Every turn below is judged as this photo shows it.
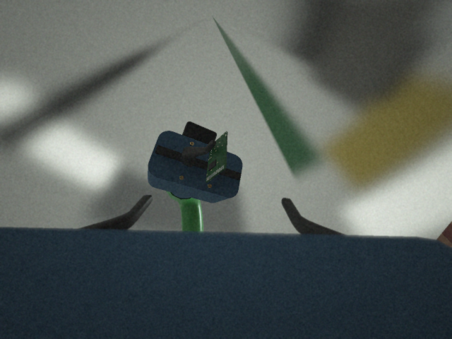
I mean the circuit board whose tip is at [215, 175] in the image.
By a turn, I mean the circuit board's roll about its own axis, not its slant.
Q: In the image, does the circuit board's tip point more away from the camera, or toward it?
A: Toward

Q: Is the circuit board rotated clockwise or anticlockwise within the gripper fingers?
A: Clockwise

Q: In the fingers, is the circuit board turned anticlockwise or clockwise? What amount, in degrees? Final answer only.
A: Clockwise, 16.2°
